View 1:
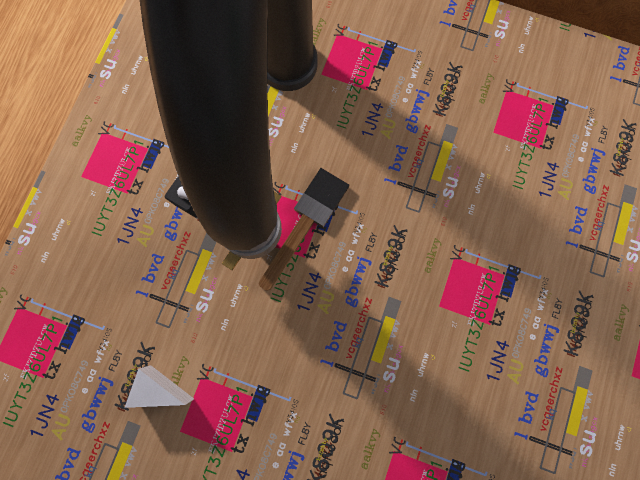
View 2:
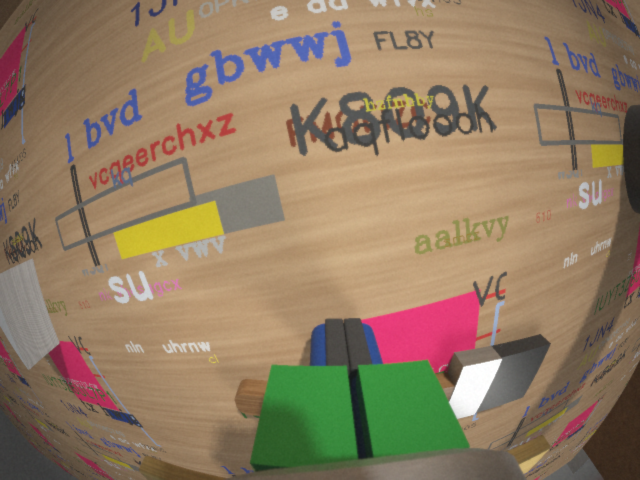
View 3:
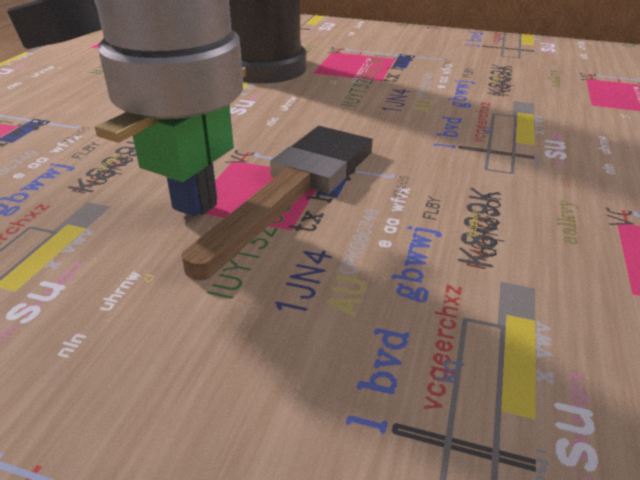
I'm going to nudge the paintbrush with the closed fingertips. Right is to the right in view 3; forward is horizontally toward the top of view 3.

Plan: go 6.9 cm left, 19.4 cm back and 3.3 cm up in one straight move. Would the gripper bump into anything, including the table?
No
